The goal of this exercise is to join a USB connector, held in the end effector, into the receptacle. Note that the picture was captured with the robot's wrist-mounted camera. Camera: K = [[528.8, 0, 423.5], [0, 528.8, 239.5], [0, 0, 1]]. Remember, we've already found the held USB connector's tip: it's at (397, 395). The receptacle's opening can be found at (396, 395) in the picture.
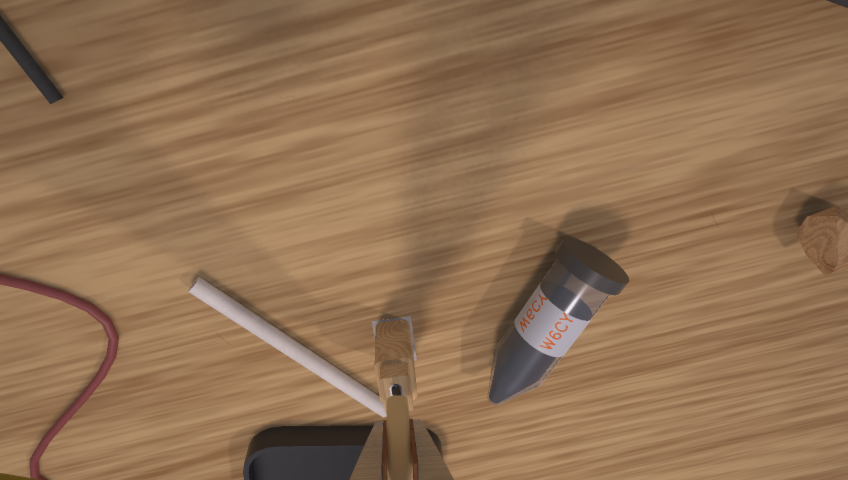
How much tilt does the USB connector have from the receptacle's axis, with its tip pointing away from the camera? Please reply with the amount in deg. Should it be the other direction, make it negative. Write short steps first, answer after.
Tip at (397, 395)
30 mm back along its center line: (399, 457)
If it were straight, that would be at (399, 457)
The difference has a component of 0.0 px closer to the camera
At about 2.4 px/mm, that's 0.0 / 2.4 = 0.0 mm
Its rear end leans asin(0.0 / 30) = 0° that way
Answer: 0

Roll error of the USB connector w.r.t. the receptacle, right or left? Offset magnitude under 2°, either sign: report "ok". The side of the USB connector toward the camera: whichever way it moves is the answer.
right

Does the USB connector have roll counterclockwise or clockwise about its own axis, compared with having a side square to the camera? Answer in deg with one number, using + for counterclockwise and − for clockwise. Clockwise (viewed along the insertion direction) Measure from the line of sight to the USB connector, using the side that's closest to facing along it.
0
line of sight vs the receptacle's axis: 39°
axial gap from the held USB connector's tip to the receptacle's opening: 1.1 mm
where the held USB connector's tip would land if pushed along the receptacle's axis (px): (396, 393)
